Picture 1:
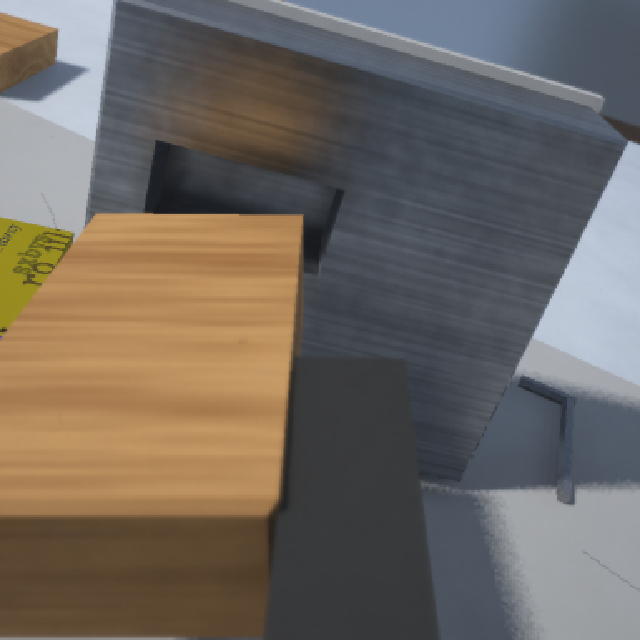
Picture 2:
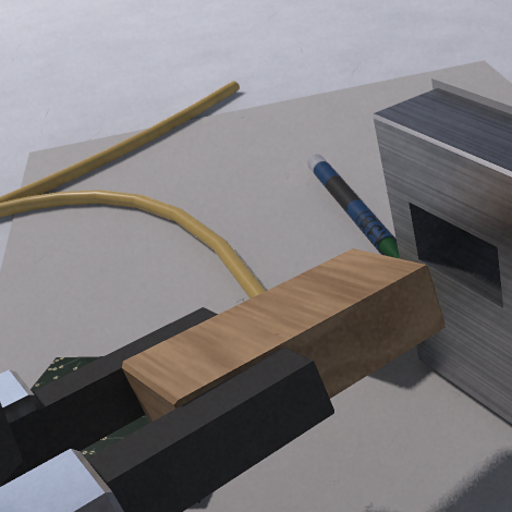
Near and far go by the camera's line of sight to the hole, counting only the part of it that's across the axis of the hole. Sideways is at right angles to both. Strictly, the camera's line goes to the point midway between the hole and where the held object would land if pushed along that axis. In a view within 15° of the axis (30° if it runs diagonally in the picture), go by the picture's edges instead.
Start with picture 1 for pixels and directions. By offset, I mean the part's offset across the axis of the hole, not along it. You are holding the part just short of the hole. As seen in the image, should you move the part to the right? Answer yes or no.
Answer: Yes
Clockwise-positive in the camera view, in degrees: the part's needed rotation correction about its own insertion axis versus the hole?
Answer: 14.9°
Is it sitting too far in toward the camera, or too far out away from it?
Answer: Too far out away from it
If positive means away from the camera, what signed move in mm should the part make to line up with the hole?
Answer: -3.2 mm
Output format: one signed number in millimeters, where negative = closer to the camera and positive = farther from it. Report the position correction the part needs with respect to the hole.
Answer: -3.2
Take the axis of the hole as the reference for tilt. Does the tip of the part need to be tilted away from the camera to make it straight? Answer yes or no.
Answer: no
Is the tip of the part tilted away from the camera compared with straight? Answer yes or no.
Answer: yes
